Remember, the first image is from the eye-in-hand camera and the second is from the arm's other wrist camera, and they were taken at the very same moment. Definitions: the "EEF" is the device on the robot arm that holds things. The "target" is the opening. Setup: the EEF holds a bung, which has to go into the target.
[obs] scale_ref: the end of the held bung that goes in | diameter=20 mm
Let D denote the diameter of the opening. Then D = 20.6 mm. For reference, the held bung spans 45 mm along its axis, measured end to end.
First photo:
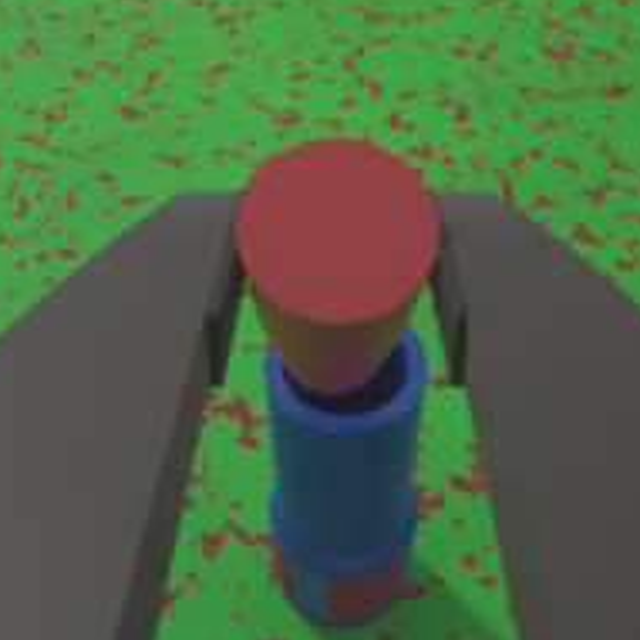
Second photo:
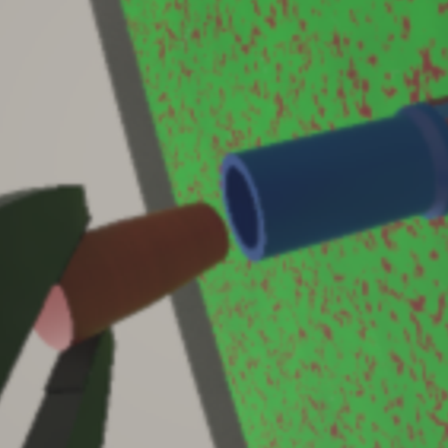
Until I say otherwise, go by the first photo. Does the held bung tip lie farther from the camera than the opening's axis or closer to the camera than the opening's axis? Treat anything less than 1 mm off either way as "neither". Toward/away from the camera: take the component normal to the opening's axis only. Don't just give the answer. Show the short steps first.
The first photo: tip at (331,344), opening at (345,363)
The second photo: tip at (207,232), opening at (241,208)
Let g be the gap along the axis, d the offset away from the first photo's camera, and s the offset to the right in the first photo
s ≈ -2.1 mm
In the first photo it looks 2.8 mm out along the axis: 0.59 g + 0.81 d + 0.01 s = 2.8
In the second photo it looks 8.9 mm out along the axis: 0.95 g + 0.29 d - 0.11 s = 8.9
Solving: g = 10.4 mm, d = -4.1 mm
Answer: closer
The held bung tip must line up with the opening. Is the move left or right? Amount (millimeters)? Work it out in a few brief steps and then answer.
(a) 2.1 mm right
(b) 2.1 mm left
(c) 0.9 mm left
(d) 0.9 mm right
Tip at (331,344), opening at (345,363)
Gap along the axis ≈ 10.5 mm
Pushed straight in, it lands at (332,384)
Its miss has a component of 13.5 px left
Scale that way ≈ 6.31 px/mm
Offset = 13.5 / 6.31 = 2.1 mm
Answer: a
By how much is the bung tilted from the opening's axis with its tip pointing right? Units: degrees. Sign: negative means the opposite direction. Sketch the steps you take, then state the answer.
Tip at (331,344)
30 mm back along its center line: (335,274)
If it were straight, that would be at (330,198)
The difference has a component of 5.1 px right
At about 8.21 px/mm, that's 5.1 / 8.21 = 0.6 mm
Its back end leans asin(0.6 / 30) = 1° that way, so its tip points left
Answer: -1
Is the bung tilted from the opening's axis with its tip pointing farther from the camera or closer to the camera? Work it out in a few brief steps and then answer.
Tip at (331,344)
30 mm back along its center line: (335,274)
If it were straight, that would be at (330,198)
The difference has a component of 64.5 px closer to the camera
At about 5.88 px/mm, that's 64.5 / 5.88 = 11.0 mm
Its back end leans asin(11.0 / 30) = 22° that way, so its tip points farther from the camera
Answer: farther
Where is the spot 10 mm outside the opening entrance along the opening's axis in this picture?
(346,324)
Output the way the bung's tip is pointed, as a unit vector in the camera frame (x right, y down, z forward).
[-0.02, 0.45, 0.89]
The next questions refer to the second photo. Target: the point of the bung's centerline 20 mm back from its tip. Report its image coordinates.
(138,261)
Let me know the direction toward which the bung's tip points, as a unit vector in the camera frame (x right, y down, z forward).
[0.71, -0.28, 0.64]
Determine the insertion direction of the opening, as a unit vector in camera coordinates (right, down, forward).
[0.92, -0.23, 0.33]
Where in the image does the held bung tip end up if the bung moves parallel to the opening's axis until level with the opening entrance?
(249,221)
